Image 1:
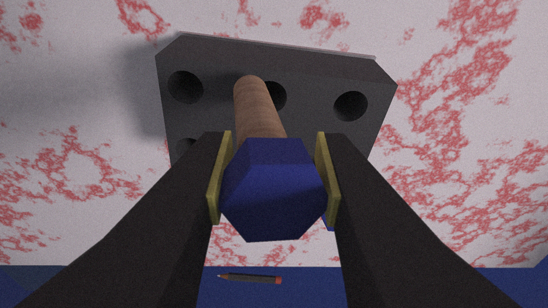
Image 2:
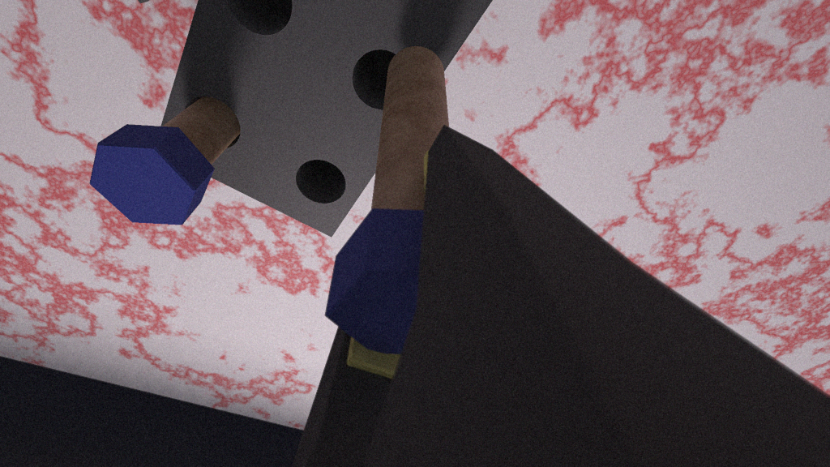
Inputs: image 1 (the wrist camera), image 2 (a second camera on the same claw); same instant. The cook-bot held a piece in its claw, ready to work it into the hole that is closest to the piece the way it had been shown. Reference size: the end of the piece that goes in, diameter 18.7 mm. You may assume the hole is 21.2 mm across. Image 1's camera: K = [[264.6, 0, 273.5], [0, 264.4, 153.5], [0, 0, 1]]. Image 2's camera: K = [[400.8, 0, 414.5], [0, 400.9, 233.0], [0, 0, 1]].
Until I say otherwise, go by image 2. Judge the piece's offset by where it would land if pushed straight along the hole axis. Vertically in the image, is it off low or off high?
High
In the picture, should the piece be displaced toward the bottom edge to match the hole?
Yes
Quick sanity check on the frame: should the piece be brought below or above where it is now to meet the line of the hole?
Below
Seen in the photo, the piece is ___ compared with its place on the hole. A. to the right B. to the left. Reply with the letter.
A
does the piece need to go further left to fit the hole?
yes
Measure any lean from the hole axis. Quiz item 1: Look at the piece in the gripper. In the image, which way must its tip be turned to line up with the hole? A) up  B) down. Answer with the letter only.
B
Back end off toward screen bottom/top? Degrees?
Toward screen bottom, 10°
